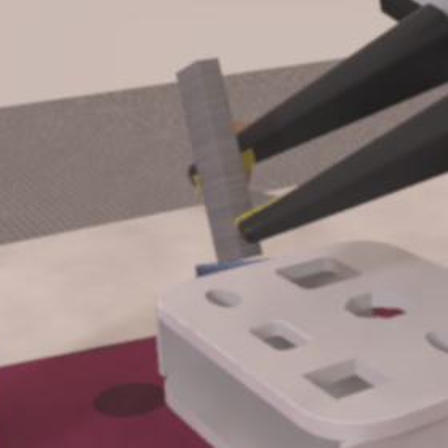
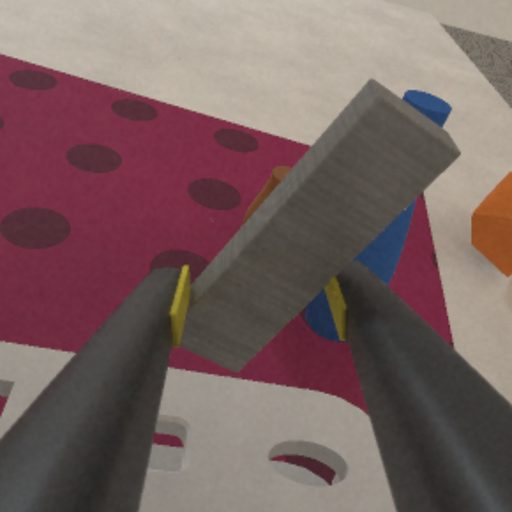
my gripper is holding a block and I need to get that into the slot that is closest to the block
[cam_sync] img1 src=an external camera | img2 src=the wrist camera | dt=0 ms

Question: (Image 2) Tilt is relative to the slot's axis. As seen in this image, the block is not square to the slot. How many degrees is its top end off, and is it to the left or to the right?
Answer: 21 degrees, to the right
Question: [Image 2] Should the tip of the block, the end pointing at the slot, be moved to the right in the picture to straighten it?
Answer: Yes
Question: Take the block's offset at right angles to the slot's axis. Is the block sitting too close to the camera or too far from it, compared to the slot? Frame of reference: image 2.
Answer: Too far
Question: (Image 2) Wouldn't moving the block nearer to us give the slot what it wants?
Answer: Yes
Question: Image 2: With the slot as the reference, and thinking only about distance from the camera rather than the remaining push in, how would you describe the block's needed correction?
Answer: Closer to the camera
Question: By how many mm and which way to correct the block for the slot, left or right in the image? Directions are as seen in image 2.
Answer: 7.4 mm left
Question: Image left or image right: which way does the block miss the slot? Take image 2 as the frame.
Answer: Image right
